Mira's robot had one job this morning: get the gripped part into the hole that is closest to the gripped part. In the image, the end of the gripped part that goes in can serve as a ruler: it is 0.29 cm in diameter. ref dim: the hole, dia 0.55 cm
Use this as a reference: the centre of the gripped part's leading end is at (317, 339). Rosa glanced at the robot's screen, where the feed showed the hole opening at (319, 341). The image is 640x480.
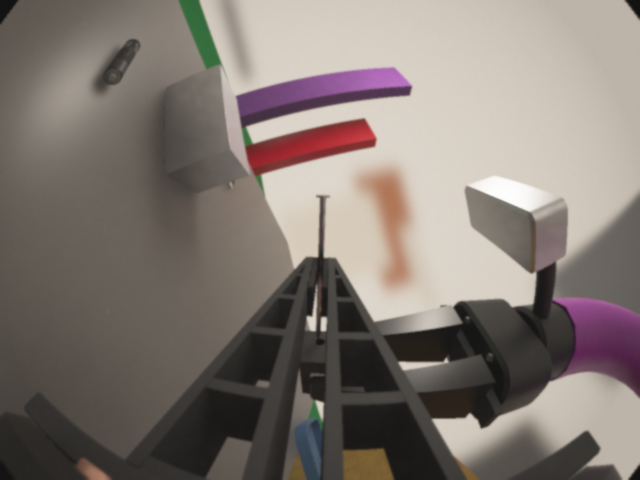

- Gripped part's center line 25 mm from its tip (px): (319, 299)
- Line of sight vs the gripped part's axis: 52 degrees
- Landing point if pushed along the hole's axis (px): (318, 340)
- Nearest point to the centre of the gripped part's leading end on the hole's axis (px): (319, 340)

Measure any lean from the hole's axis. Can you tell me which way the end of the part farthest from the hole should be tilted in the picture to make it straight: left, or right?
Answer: Left

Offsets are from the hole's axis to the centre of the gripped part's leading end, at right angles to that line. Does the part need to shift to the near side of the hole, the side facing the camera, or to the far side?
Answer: near

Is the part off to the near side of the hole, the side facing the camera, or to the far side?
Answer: far

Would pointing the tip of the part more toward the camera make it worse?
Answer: Yes
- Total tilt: 8 degrees
